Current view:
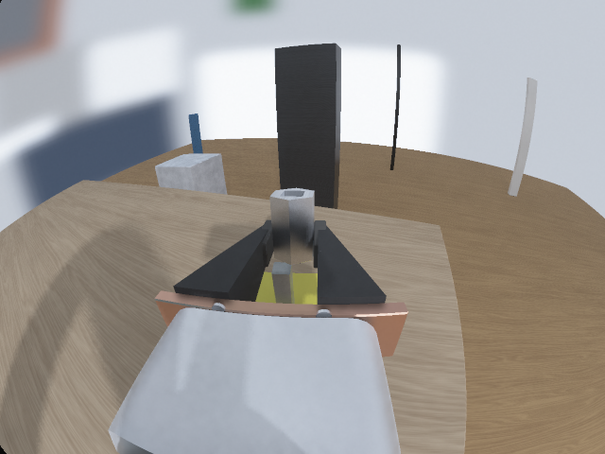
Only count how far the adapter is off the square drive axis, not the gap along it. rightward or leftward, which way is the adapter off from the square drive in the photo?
rightward
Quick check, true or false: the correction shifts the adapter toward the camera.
False
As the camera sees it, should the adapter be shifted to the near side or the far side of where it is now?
the far side
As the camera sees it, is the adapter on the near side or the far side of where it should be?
the near side
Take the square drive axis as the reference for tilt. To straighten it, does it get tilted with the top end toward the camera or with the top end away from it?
Top toward
